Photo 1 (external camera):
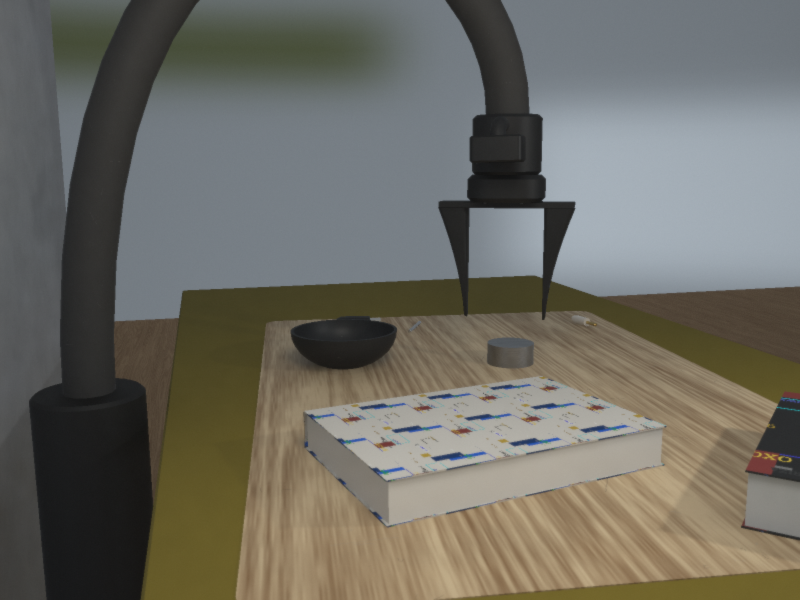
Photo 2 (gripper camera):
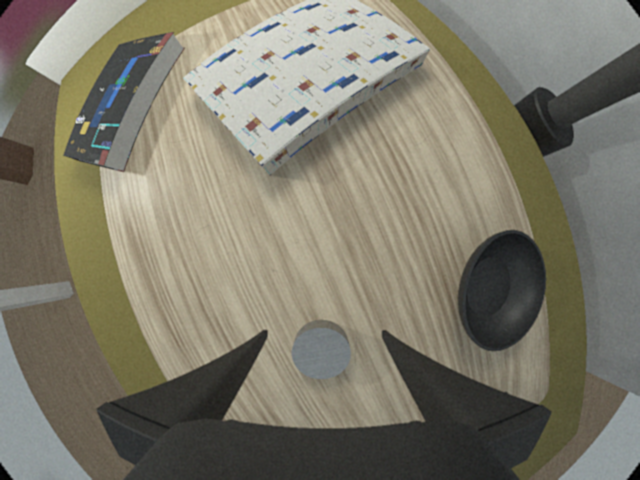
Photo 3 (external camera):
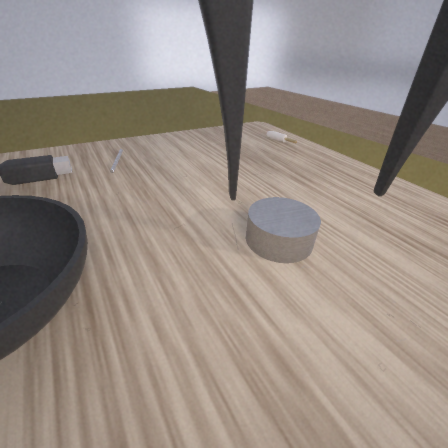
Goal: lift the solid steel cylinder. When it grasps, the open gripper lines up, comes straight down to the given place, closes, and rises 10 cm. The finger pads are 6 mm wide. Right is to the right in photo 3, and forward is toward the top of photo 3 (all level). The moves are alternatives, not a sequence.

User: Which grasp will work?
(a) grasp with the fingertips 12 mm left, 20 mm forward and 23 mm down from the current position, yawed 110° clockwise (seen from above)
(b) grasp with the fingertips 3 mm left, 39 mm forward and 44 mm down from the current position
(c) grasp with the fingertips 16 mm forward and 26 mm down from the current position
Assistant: (b)

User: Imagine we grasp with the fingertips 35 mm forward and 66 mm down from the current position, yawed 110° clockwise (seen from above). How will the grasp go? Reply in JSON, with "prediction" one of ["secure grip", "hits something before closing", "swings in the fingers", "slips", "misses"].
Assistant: {"prediction": "hits something before closing"}

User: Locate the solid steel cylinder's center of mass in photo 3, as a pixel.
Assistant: [281, 227]

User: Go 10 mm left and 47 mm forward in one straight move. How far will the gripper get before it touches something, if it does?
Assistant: All the way

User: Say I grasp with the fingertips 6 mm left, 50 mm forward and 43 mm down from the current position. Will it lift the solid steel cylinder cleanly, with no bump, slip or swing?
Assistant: No

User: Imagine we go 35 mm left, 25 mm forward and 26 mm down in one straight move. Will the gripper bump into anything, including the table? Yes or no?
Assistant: No
